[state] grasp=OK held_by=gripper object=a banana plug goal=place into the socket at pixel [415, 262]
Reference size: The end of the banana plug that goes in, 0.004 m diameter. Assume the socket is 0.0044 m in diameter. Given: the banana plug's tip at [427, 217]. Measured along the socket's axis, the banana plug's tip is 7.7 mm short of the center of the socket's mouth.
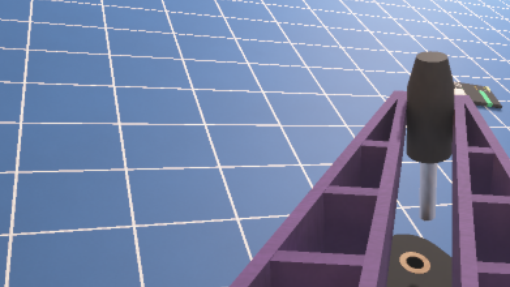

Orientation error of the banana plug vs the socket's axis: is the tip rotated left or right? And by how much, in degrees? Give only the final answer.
13.9° right
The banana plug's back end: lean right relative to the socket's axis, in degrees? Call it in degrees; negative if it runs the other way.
-13.9
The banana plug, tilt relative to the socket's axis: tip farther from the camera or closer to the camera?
Farther
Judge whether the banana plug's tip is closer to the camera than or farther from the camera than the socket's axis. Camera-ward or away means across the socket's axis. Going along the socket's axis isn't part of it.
Farther
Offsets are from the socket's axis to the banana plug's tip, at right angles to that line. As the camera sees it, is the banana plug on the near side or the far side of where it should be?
the far side
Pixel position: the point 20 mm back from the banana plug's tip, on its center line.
[429, 144]
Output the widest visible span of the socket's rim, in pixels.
19
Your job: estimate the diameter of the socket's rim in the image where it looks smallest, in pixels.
12
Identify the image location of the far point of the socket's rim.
[416, 257]
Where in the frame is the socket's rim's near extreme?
[413, 268]
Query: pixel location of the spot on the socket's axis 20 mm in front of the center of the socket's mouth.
[438, 192]
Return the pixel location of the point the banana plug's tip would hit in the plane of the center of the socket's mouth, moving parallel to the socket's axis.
[418, 243]
